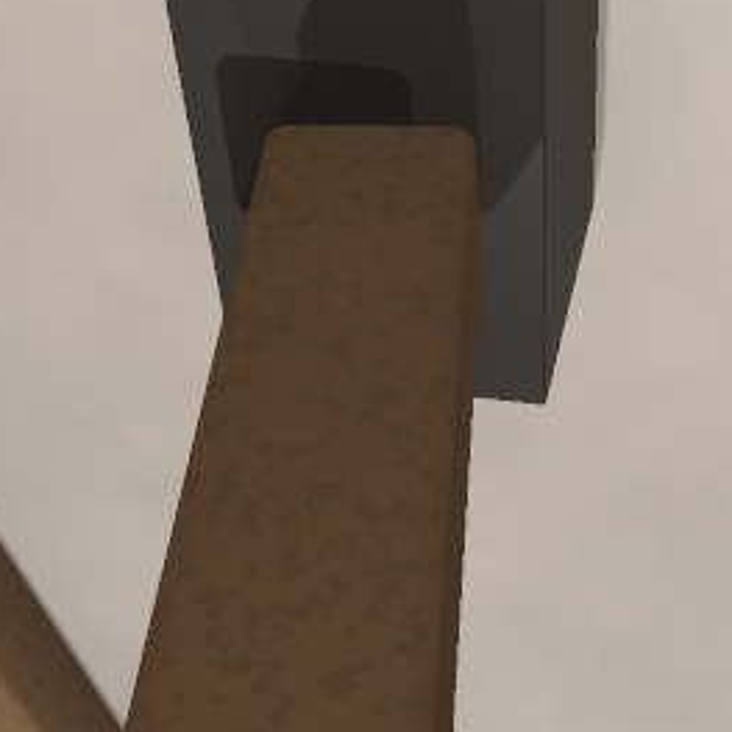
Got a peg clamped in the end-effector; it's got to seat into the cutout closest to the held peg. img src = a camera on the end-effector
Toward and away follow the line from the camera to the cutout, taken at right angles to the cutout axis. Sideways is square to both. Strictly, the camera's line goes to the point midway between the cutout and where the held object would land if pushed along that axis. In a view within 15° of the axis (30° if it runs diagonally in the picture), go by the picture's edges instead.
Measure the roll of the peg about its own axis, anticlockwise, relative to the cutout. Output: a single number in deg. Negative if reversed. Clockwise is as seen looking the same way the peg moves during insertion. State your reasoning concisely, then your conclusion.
Across its tip, its midline runs from [274, 212] to [478, 212]
Matched to the cutout, that would run from [274, 211] to [478, 213]
So it's rolled about 0°
So: 0
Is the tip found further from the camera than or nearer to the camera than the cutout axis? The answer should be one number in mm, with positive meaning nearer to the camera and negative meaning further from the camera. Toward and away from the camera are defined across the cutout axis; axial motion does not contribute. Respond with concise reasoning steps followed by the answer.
Tip at [376, 212], cutout at [320, 147]
Gap along the axis ≈ 14.0 mm
Pushed straight in, it lands at [401, 150]
Its miss has a component of 30.9 px nearer to the camera
Scale that way ≈ 6.02 px/mm
Offset = 30.9 / 6.02 = 5.1 mm
So: 5.1
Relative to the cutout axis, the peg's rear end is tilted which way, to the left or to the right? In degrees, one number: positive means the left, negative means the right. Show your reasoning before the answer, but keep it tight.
Tip at [376, 212]
50 mm back along its center line: [335, 500]
If it were straight, that would be at [263, 494]
The difference has a component of 68.0 px to the right
At about 9.71 px/mm, that's 68.0 / 9.71 = 7.0 mm
Its rear end leans asin(7.0 / 50) = 8° that way, so its tip points to the left
So: -8
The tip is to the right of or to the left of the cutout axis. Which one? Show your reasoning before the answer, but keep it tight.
Tip at [376, 212], cutout at [320, 147]
Gap along the axis ≈ 14.0 mm
Pushed straight in, it lands at [401, 150]
Its miss has a component of 76.1 px to the right
Scale that way ≈ 7.66 px/mm
Offset = 76.1 / 7.66 = 9.9 mm
So: right
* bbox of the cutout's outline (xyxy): [211, 51, 421, 235]
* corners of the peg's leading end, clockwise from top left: [261, 125], [474, 126], [482, 292], [287, 291]
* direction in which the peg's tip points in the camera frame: [0.00, -0.70, 0.71]
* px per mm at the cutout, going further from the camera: 6.0
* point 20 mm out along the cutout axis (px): [278, 236]
